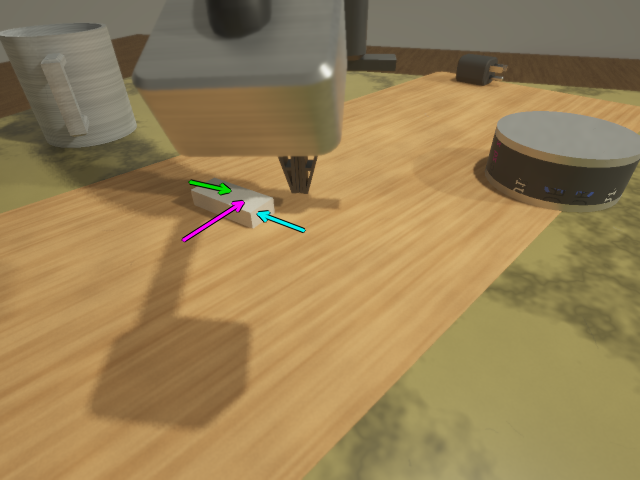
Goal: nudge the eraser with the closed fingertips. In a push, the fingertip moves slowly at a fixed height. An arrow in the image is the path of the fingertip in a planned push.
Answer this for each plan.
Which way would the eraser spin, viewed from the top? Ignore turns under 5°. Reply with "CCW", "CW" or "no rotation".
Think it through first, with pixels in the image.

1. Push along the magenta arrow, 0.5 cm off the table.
Center of mass: (232, 201)
Path: (183, 239) to (242, 202)
Looking along the push, its line passes 0.6 cm right of the center of mass.
Pushing on the right turns it counterclockwise.
Answer: CCW
